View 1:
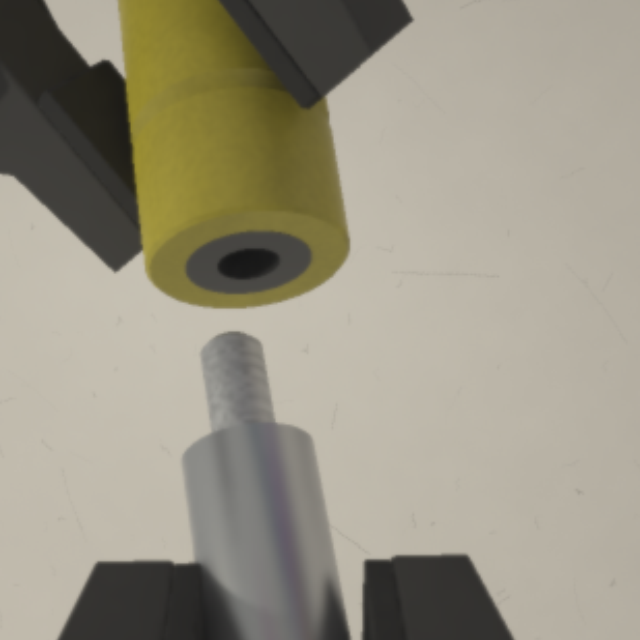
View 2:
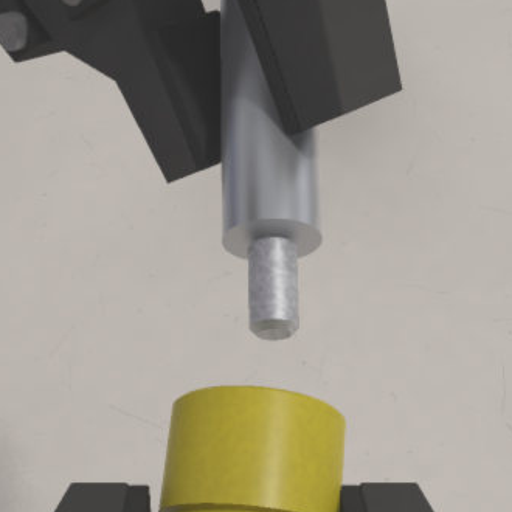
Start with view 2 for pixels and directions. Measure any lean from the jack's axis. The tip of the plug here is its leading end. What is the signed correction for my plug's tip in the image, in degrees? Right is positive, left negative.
-6°
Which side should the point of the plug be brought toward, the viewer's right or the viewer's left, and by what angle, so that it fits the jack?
The viewer's left, 6°
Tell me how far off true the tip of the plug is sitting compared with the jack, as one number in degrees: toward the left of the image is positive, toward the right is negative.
-6°
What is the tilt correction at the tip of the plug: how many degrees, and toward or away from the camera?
4° toward the camera
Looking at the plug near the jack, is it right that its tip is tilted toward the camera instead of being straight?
No
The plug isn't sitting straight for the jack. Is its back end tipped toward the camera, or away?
Toward
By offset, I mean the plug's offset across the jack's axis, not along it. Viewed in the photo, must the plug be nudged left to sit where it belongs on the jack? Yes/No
Yes
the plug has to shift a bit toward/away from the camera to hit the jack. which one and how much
away, 3 mm
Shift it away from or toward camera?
Away
